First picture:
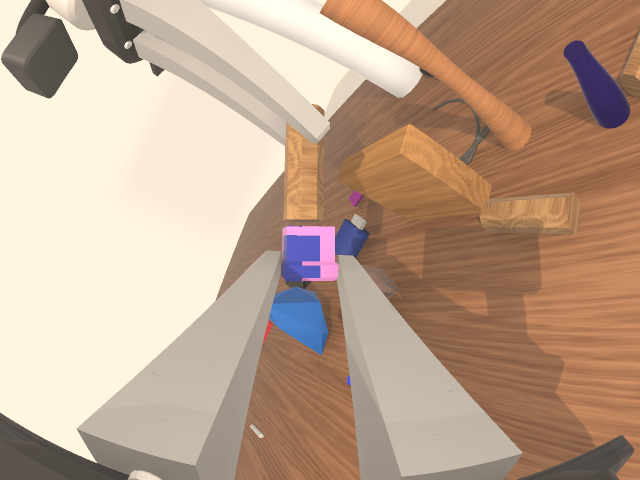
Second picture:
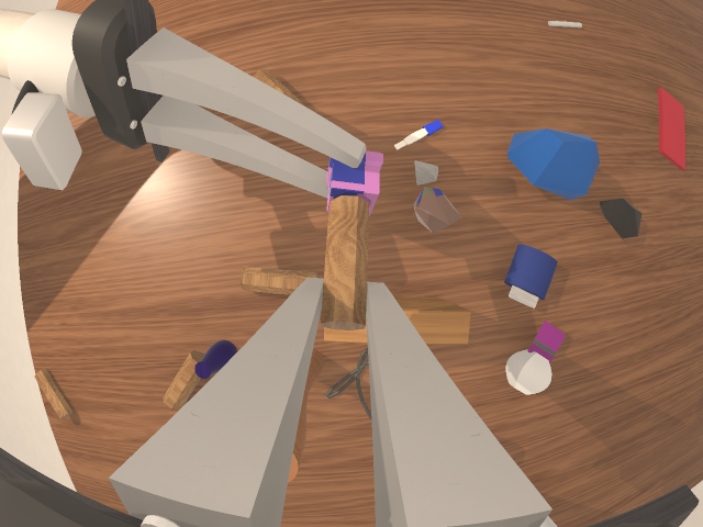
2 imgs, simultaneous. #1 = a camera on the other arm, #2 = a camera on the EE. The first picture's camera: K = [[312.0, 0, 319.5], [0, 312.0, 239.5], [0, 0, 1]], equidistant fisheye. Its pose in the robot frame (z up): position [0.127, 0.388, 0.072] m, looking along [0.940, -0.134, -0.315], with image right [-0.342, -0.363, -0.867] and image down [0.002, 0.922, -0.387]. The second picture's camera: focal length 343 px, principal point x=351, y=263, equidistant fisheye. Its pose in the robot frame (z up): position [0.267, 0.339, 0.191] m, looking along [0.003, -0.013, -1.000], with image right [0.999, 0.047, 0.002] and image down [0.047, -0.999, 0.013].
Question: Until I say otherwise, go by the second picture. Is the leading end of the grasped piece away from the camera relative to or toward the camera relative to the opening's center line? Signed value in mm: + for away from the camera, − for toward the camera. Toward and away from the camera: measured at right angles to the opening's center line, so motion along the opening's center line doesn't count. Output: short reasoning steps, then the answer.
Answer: The second picture: leading end at x=349, y=206, opening at x=351, y=203
The first picture: leading end at x=303, y=220, opening at x=307, y=227
Let g be the gap along the axis, d the offset away from the second picture's camera, and s the offset to the right in the second picture
s ≈ -1.0 mm
In the second picture it looks 1.3 mm out along the axis: 0.85 g + 0.52 d = 1.3
In the first picture it looks -1.8 mm across the axis (right is positive): 0.96 d - 0.29 s = -1.8
Solving: g = 2.9 mm, d = -2.2 mm
Final answer: -2.2
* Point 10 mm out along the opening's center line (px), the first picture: x=307, y=205
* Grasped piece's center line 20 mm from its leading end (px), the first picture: x=304, y=178
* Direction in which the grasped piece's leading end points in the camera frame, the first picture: [-0.01, 1.00, -0.01]
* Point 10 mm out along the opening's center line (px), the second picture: x=350, y=222
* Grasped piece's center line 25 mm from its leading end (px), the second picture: x=346, y=257
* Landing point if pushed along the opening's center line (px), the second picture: x=349, y=200
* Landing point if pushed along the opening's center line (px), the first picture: x=303, y=226
